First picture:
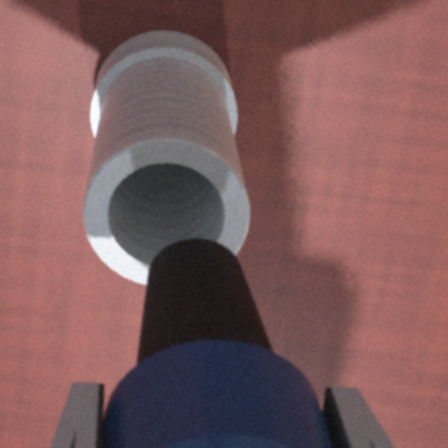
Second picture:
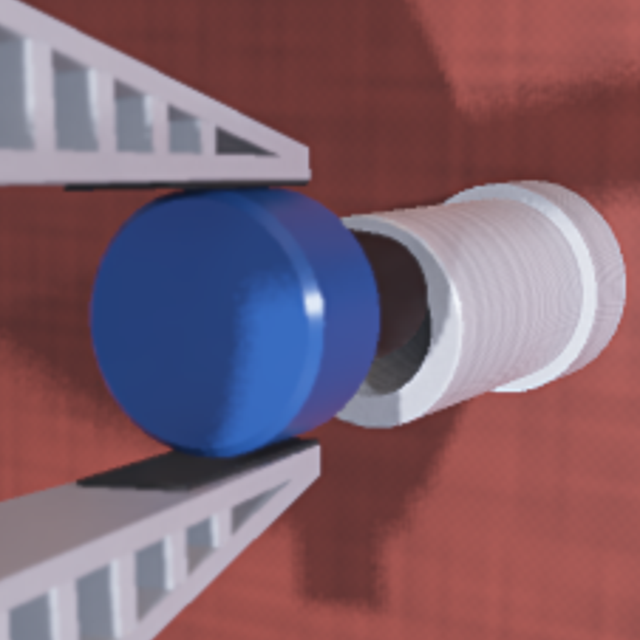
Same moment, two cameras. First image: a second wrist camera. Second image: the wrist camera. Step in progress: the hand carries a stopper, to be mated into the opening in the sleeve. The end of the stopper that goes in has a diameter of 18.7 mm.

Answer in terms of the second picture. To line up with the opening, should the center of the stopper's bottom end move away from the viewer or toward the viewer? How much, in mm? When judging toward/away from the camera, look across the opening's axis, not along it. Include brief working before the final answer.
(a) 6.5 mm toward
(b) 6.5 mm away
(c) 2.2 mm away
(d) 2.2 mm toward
The second picture: leading end at [372, 293], opening at [365, 322]
The first picture: leading end at [194, 277], opening at [166, 216]
Let g be the gap along the axis, d the offset away from the second picture's camera, and s the offset downward in the second picture
s ≈ -3.3 mm
In the second picture it looks -1.5 mm out along the axis: 0.54 g + 0.84 d + 0.01 s = -1.5
In the first picture it looks 8.9 mm out along the axis: 0.53 g - 0.84 d + 0.13 s = 8.9
Solving: g = 7.3 mm, d = -6.5 mm
=> b
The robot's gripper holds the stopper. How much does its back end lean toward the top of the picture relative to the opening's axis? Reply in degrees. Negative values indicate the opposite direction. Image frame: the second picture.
1
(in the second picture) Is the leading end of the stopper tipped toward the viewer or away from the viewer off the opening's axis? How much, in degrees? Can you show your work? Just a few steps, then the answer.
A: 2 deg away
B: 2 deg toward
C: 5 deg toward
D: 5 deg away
If it were straight, the stopper would be seen about 32° from end-on
It's seen about 27° from end-on
Its back end leans 32 - 27 = 5° toward the viewer, so its leading end points away from the viewer
=> D
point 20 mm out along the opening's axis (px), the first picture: [167, 299]
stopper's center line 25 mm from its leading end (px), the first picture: [212, 427]
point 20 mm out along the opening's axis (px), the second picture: [272, 345]
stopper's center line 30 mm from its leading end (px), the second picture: [238, 317]
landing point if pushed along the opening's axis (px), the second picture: [403, 286]
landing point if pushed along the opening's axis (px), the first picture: [192, 248]
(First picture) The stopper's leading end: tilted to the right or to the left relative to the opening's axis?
left
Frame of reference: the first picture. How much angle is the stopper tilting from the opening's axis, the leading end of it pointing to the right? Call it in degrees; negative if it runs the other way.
-2
